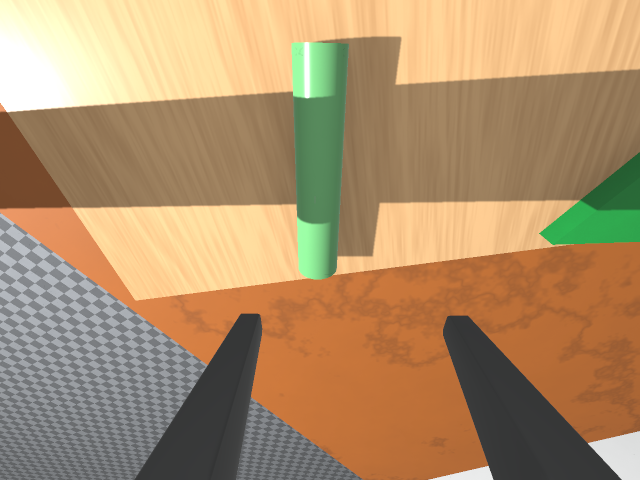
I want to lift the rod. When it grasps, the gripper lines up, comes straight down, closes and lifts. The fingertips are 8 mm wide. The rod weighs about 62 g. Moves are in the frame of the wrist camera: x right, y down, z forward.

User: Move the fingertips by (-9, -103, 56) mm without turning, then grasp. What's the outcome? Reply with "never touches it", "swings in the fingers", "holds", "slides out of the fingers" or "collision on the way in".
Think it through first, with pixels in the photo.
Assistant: Open fingertips: (266, 81) and (379, 82)
Their height above the table: 10 mm
Way in: clear.
The fingers overlap it by 16 mm from their tips.
Width at the pads: 26 mm
Once gripped, the pads press on it head-on.
Weight: about 62 g
Center of mass: (318, 177), 48 mm horizontally from the middle of where it's gripped
The pads can hold that.
Answer: holds
